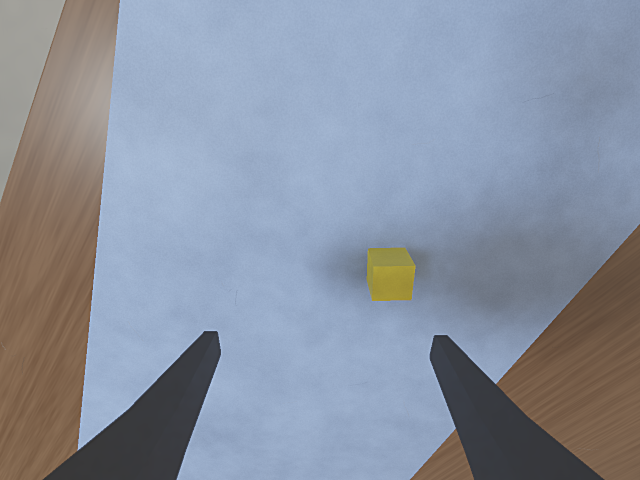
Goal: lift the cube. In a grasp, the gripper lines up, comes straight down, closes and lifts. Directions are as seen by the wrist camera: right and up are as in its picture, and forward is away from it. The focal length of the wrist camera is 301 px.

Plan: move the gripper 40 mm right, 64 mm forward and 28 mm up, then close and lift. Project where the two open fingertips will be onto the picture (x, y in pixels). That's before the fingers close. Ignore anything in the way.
[318, 262] and [457, 264]

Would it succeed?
Yes.
